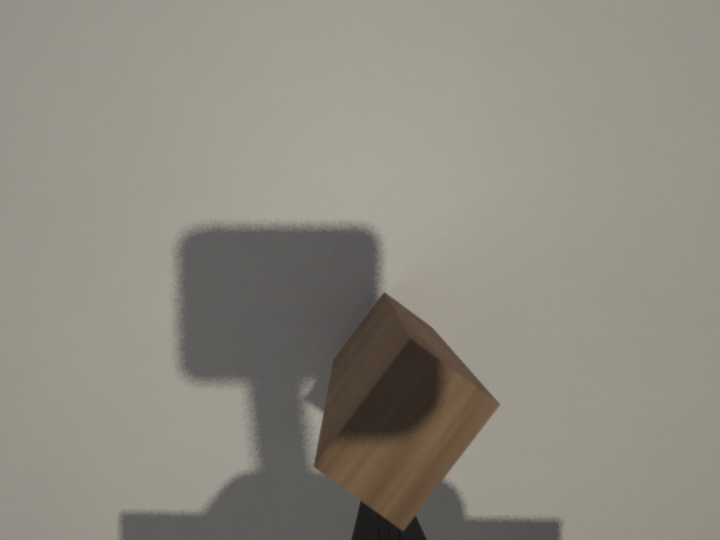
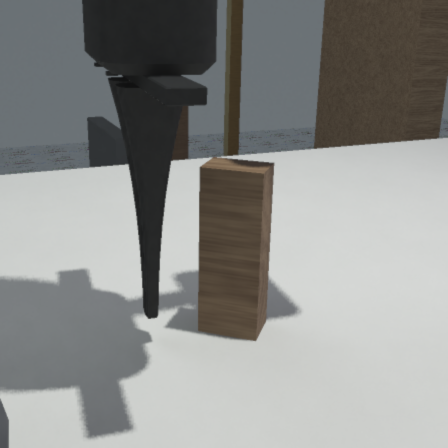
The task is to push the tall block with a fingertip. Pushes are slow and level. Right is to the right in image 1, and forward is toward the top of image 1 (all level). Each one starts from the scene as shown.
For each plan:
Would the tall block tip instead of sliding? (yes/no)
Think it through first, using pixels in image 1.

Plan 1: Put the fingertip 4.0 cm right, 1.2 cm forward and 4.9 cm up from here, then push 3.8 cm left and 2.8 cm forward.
Center of mass: (391, 375)
Path: (573, 527) to (402, 402)
The push is 6.1 cm up, and the edge of the base is 1.0 cm past the center of mass.
Tipping takes table friction over about 0.2, and most tables have more.
Answer: yes

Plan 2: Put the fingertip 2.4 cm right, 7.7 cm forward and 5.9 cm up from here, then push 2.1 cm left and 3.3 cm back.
Center of mass: (391, 375)
Path: (519, 231) to (412, 399)
The push is 7.1 cm up, and the edge of the base is 1.5 cm past the center of mass.
Tipping takes table friction over about 0.2, and most tables have more.
Answer: yes
